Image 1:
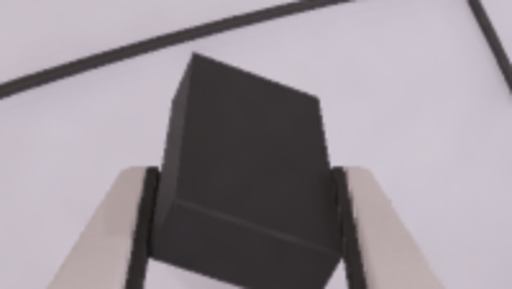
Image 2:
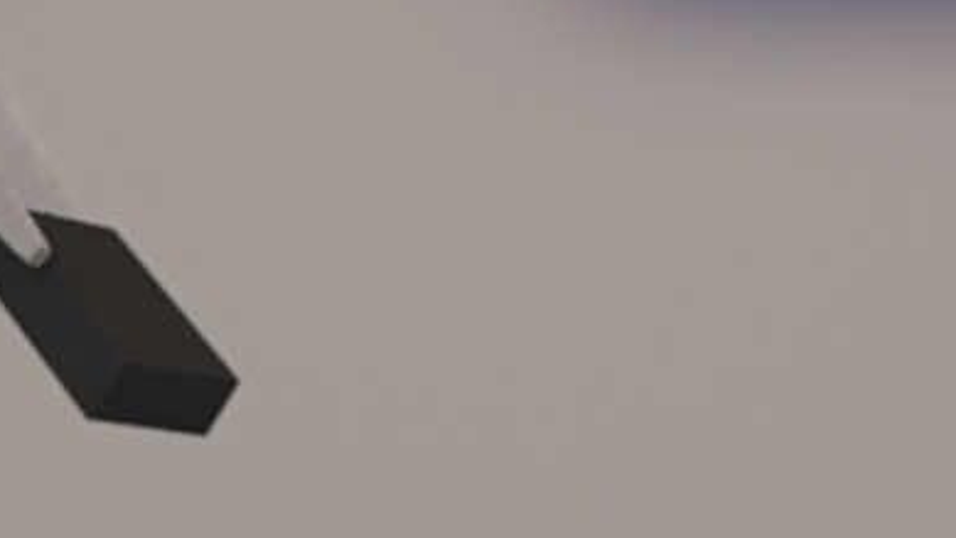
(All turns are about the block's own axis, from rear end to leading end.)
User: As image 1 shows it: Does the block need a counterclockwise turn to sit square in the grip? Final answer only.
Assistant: yes
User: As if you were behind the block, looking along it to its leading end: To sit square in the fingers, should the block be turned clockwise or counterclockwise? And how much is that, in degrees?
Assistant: counterclockwise, 23°
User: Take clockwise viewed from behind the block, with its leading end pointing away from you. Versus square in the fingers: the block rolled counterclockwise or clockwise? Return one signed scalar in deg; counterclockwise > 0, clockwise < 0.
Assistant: -23
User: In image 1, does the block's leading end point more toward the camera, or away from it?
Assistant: away
